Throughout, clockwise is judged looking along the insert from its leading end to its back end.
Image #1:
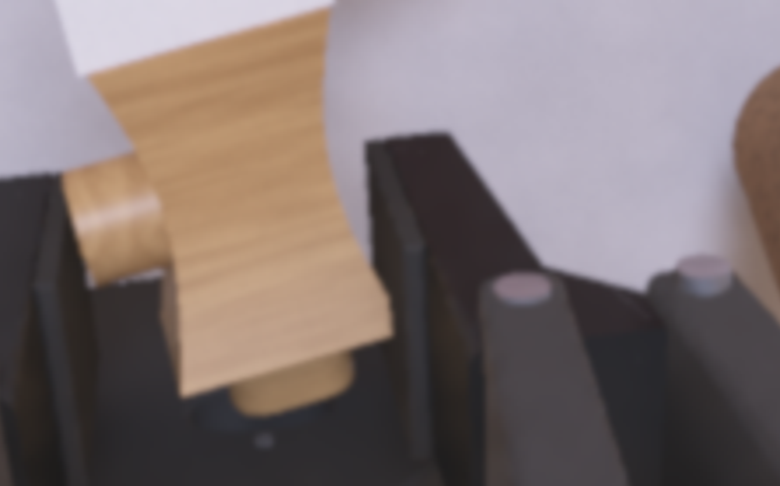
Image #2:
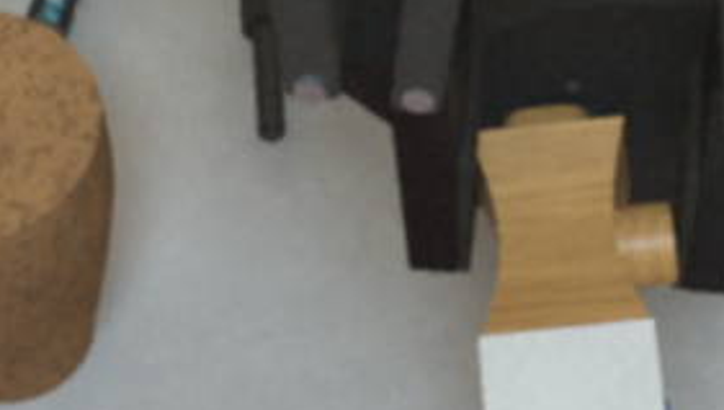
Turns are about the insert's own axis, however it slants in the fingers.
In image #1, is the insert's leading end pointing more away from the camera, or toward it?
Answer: away
